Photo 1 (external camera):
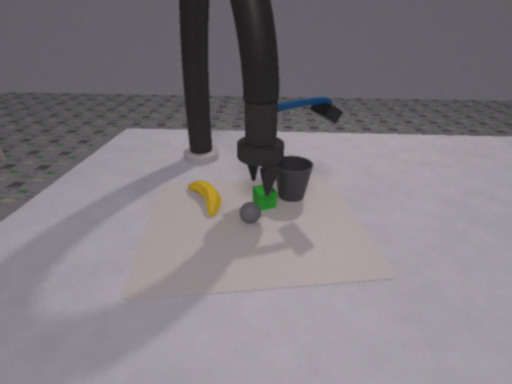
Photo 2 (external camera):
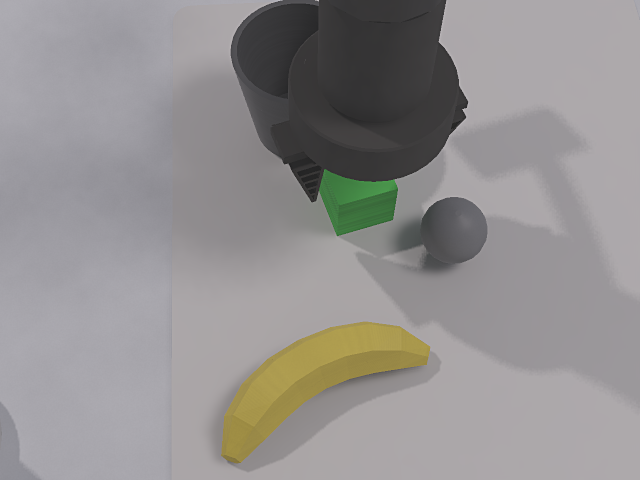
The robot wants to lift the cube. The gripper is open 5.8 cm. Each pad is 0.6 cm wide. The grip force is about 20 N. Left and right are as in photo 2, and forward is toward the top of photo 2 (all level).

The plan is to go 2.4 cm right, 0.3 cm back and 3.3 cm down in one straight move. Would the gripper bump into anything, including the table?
Yes.
